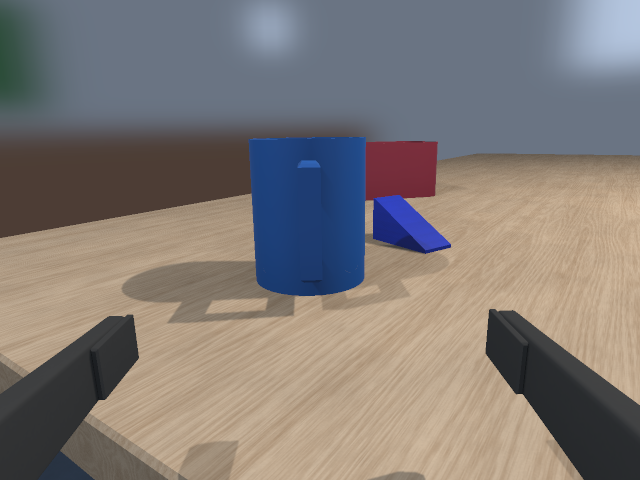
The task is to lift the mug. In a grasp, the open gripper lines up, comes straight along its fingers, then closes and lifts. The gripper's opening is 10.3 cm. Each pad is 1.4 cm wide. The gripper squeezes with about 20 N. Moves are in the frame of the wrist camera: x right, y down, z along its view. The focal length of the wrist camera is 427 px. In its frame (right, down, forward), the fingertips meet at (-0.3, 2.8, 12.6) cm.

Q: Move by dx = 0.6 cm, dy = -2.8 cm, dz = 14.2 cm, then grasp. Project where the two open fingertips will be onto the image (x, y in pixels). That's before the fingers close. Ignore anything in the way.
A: (242, 241) and (407, 238)

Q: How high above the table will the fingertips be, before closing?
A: 3.3 cm

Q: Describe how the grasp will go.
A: It's held firmly, and lifts cleanly.
